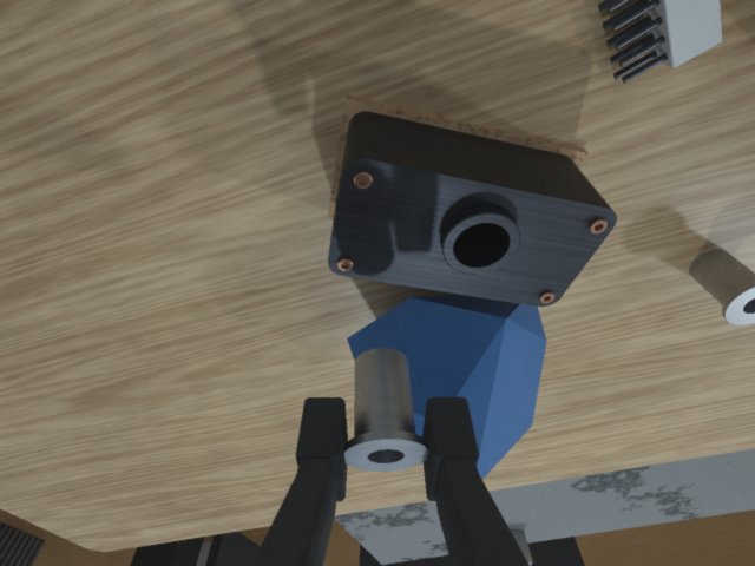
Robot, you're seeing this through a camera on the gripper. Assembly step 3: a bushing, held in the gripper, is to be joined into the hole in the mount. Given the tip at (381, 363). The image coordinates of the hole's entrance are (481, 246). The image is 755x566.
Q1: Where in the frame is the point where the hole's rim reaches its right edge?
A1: (510, 241)

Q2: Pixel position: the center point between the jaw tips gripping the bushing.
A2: (385, 422)

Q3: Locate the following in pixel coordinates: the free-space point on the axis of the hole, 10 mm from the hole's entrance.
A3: (488, 269)

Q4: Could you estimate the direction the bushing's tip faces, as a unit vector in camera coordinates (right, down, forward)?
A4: [-0.04, -0.72, 0.69]

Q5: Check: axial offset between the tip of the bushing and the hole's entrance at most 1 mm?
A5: no

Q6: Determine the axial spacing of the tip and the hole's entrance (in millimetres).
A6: 20.9 mm

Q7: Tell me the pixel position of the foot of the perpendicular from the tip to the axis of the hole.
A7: (498, 298)

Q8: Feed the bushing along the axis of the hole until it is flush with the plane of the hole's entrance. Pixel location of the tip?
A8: (380, 310)

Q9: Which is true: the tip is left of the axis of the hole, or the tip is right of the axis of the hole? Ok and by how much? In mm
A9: left, 33.1 mm

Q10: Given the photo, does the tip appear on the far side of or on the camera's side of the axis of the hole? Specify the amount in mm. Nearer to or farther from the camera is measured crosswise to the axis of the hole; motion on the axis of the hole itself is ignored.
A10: far side, 20.6 mm

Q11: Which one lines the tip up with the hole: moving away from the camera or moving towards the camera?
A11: towards

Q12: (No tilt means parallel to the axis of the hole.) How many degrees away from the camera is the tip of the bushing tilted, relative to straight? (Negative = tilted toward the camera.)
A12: -4°
